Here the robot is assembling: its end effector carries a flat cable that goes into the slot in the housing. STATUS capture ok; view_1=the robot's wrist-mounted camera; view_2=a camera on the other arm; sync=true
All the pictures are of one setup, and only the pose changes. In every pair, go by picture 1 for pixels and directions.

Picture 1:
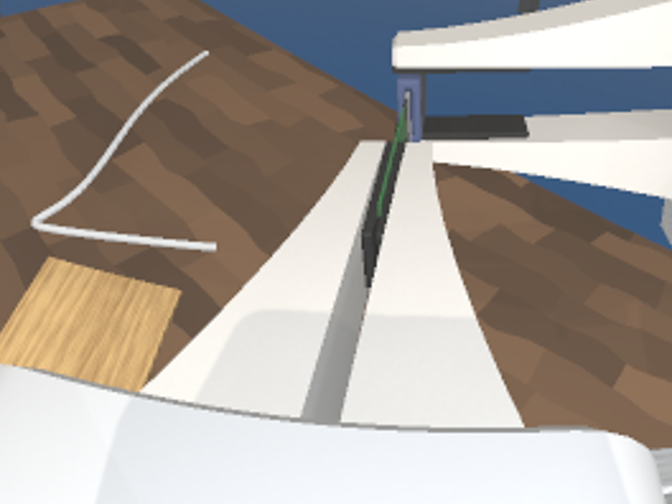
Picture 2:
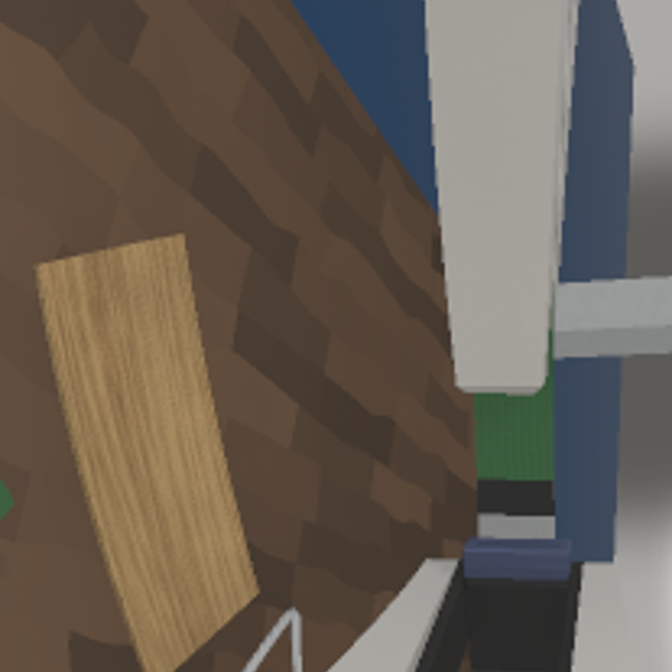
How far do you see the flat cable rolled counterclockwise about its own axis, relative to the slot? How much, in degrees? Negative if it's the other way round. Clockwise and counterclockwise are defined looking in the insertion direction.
0
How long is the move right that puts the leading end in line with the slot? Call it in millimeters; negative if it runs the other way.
0.0
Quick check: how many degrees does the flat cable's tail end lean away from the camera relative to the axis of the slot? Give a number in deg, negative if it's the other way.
0
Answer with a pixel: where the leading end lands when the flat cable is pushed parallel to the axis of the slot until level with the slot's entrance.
(409, 112)
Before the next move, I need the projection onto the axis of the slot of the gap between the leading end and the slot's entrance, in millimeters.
1.1 mm

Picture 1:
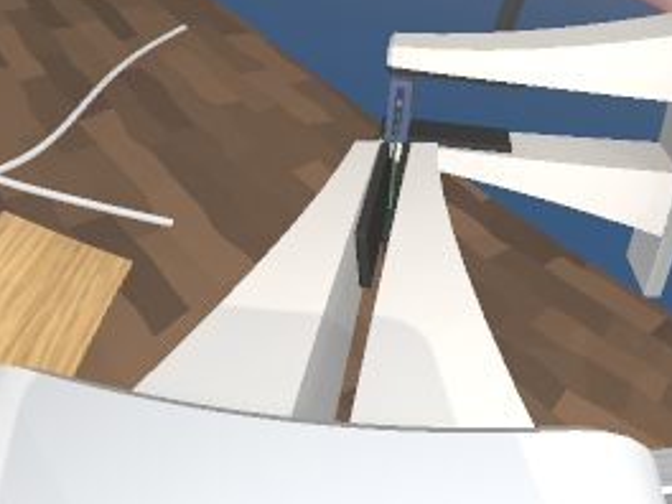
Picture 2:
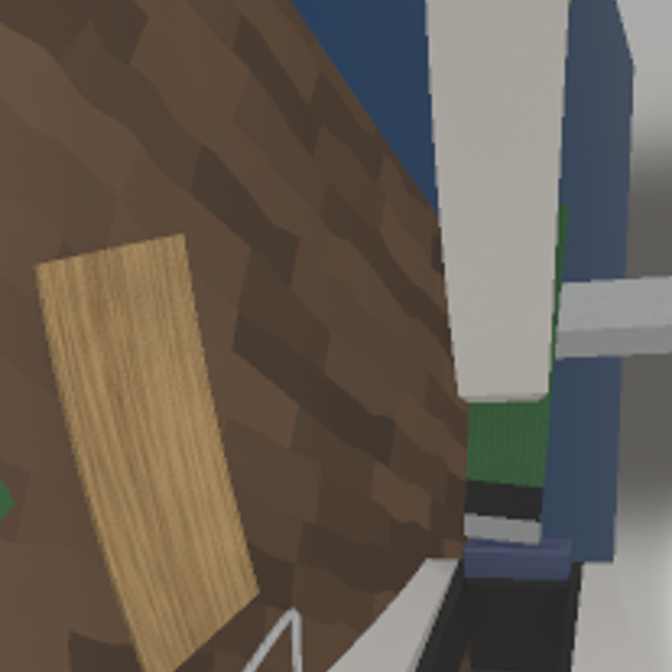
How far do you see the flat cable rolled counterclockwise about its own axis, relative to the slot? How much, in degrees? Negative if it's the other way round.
0
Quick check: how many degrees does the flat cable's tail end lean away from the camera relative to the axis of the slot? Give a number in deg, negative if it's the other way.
-6
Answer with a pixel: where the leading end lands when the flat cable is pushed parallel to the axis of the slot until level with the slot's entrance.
(397, 122)
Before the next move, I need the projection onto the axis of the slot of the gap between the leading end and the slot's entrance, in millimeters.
0.8 mm

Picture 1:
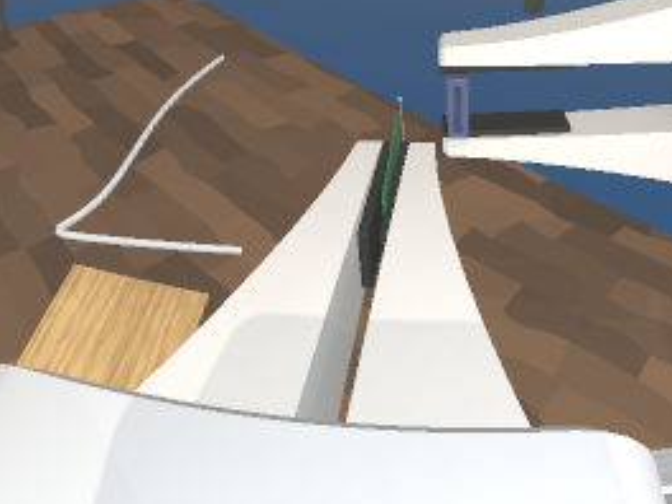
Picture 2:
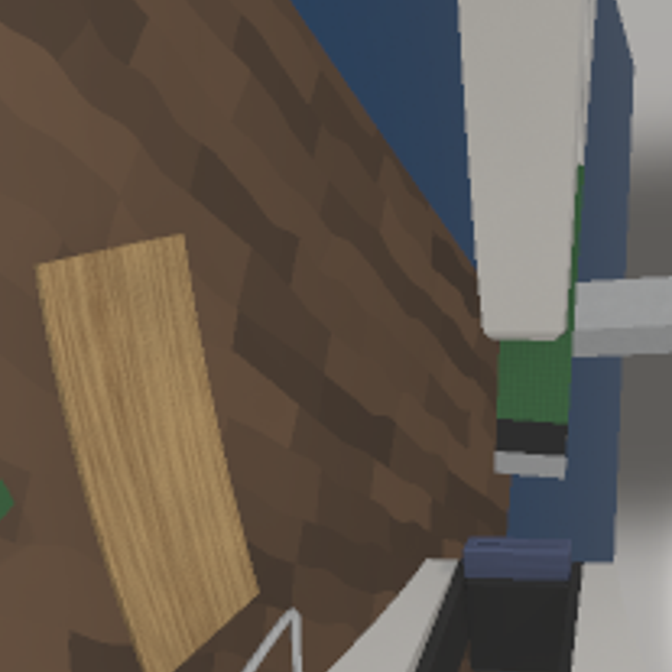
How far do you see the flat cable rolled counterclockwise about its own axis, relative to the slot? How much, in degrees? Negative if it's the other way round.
-1
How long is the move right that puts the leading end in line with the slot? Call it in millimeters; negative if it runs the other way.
14.2
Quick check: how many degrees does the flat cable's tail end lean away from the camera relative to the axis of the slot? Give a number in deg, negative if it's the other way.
-4
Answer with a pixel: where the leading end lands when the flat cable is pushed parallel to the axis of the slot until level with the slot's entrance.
(404, 108)
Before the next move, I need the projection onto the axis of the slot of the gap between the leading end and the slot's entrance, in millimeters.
7.4 mm

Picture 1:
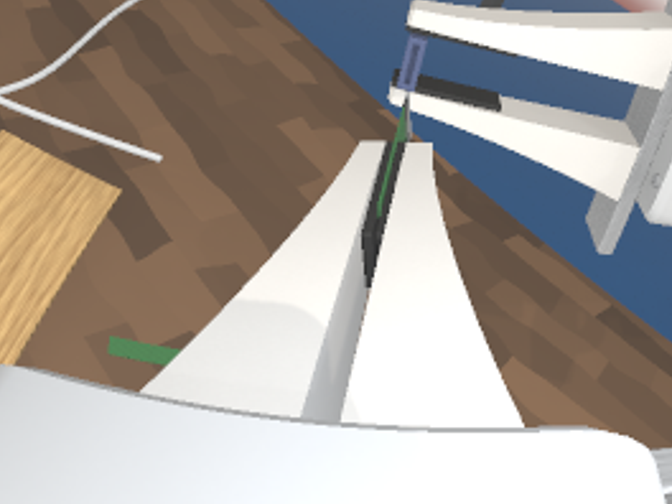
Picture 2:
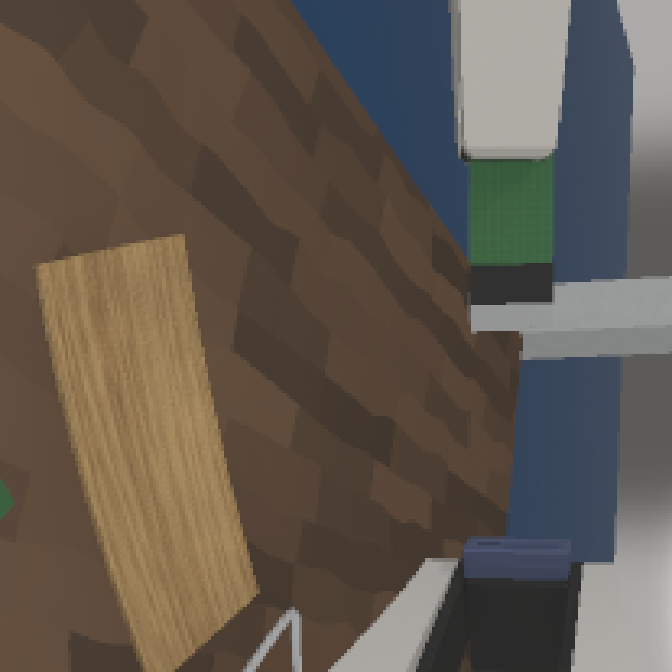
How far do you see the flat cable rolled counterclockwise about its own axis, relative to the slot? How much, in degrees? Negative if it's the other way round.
15
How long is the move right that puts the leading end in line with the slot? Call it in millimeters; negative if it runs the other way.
-2.6
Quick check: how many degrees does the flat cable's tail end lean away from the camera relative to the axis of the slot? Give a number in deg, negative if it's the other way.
0
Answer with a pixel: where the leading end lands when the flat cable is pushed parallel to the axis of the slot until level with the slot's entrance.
(419, 67)
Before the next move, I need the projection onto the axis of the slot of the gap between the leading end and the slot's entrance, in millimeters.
35.2 mm
